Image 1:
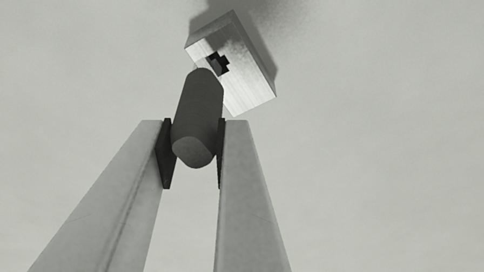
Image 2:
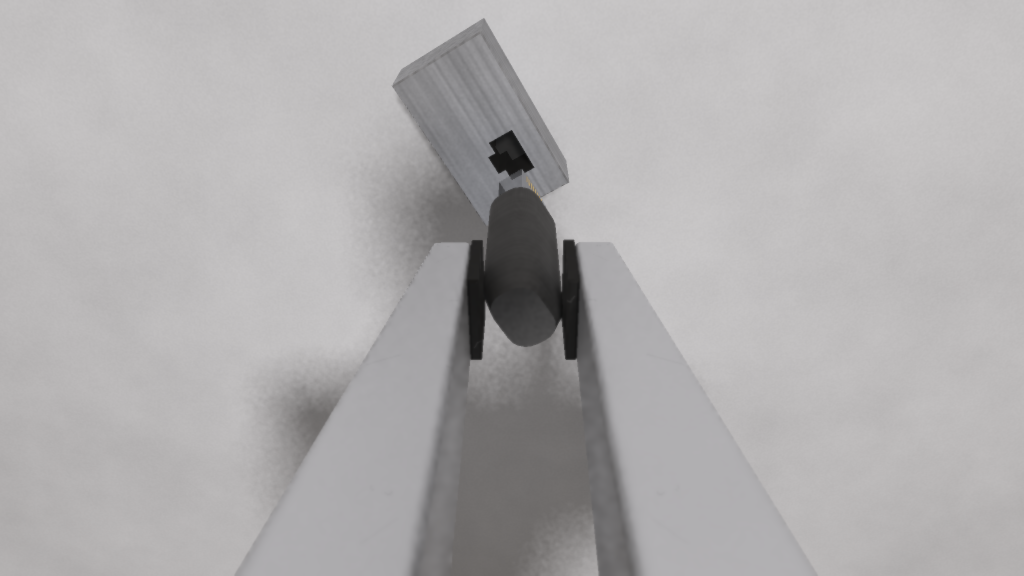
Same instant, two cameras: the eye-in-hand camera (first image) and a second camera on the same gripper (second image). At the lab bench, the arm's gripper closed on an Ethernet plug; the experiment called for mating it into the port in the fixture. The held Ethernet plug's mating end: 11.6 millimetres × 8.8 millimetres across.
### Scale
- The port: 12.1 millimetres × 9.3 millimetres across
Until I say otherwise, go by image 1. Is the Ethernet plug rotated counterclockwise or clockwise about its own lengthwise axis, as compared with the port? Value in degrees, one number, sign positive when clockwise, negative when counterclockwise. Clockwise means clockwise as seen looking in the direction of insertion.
-2
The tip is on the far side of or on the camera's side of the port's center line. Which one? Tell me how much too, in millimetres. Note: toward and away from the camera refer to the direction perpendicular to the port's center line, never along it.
Camera's side, 4.0 mm
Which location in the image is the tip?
[208, 69]
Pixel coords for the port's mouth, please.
[217, 64]
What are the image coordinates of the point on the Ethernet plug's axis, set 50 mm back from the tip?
[195, 139]
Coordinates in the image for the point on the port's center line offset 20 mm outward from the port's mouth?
[214, 84]
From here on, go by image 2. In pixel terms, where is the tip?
[522, 193]
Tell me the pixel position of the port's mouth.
[511, 155]
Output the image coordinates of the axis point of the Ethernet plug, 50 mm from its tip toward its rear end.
[523, 298]
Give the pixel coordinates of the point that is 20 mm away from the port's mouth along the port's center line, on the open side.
[510, 184]
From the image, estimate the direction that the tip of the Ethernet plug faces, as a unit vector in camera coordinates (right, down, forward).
[0.01, -0.51, 0.86]
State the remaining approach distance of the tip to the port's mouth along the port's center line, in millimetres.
14.6 mm
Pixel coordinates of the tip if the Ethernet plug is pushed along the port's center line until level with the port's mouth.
[522, 171]
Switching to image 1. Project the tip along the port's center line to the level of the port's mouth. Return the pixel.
[210, 55]
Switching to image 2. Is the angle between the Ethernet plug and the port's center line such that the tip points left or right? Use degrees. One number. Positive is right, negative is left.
0
